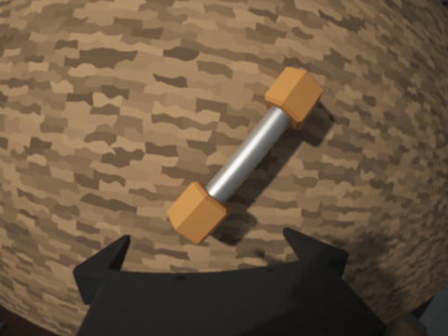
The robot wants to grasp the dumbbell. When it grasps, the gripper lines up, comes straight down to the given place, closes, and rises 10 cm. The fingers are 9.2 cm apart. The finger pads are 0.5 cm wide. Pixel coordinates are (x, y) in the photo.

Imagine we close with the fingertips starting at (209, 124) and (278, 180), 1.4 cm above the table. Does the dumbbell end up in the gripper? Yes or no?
Yes
